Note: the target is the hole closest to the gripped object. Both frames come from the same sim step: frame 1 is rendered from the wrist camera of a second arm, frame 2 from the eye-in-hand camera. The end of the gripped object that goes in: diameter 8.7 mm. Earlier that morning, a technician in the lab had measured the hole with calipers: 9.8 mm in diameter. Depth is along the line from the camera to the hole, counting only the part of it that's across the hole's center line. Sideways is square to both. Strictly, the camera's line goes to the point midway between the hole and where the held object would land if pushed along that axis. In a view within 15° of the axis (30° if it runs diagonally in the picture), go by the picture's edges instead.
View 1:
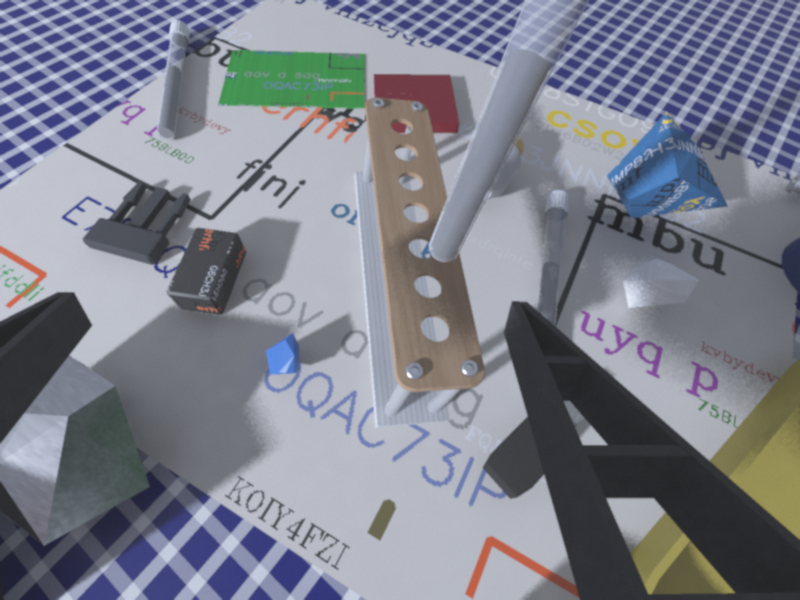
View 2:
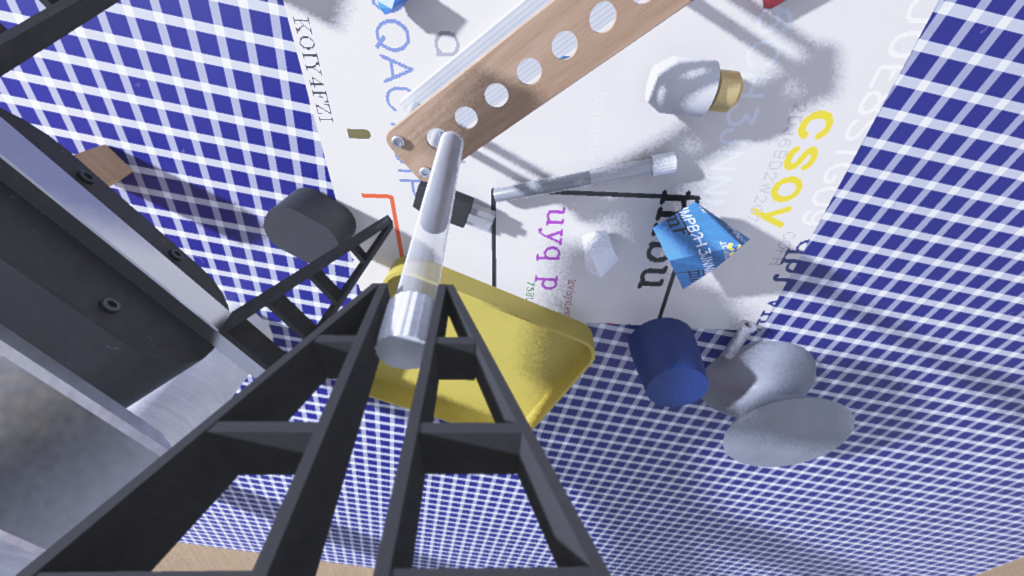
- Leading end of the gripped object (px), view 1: (443, 250)
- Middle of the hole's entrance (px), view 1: (428, 285)
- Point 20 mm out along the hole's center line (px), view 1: (444, 250)
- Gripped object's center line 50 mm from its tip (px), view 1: (516, 89)
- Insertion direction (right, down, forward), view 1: [-0.18, 0.48, 0.86]
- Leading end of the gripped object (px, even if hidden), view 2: (452, 141)
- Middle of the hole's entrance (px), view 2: (465, 118)
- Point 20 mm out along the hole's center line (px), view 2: (462, 137)
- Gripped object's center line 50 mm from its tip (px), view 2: (435, 213)
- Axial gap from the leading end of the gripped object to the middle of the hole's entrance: 24 mm
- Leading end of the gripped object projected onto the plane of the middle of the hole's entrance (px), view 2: (457, 118)
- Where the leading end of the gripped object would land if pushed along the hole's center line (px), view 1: (424, 292)
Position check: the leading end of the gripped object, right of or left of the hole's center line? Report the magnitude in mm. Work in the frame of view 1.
0 mm
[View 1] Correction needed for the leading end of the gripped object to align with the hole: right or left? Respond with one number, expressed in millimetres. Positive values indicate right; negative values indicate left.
0
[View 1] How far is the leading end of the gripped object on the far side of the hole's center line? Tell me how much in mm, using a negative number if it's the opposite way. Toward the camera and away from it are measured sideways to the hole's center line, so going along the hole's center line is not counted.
-4
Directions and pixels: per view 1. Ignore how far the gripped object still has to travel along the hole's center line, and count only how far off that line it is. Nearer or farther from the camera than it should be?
nearer
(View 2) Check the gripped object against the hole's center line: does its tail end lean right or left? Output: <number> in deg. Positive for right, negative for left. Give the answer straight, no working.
0
